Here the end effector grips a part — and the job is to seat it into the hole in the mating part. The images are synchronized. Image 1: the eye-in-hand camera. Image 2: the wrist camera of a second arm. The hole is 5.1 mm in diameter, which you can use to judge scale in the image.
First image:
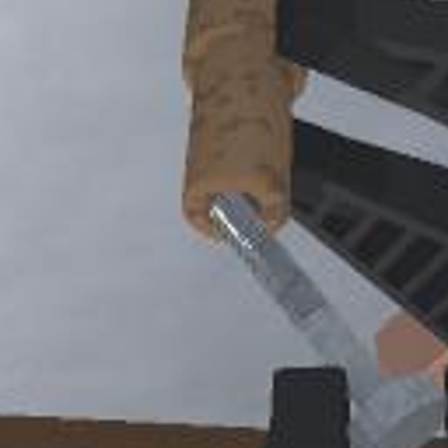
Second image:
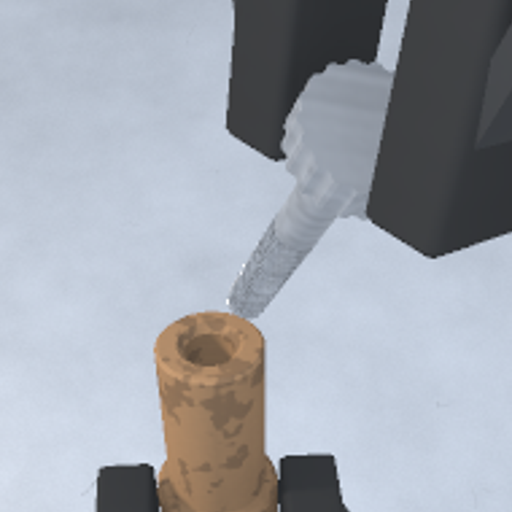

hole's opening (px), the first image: (235, 212)
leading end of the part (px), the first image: (225, 205)
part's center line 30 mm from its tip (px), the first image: (407, 434)
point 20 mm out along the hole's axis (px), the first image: (225, 379)
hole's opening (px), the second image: (209, 343)
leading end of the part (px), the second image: (245, 300)
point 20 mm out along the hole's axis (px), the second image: (199, 152)
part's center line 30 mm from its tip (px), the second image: (368, 128)
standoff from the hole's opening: 2.9 mm
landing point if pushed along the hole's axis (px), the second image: (246, 324)
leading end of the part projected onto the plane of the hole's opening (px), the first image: (227, 182)
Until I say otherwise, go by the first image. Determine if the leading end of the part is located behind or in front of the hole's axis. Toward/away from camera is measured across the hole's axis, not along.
in front
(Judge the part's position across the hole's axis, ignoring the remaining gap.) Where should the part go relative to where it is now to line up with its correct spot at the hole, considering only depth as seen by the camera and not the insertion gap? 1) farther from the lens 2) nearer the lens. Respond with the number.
1
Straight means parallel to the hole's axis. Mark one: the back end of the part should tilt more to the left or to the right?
left
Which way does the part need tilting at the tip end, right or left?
Right
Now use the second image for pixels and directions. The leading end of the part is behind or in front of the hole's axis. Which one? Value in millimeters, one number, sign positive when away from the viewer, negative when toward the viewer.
2.8
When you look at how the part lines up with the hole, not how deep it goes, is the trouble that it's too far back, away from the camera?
Yes
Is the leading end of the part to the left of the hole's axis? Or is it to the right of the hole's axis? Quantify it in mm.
right, 3.7 mm
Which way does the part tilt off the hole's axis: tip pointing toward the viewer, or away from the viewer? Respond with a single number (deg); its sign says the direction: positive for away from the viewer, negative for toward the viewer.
32
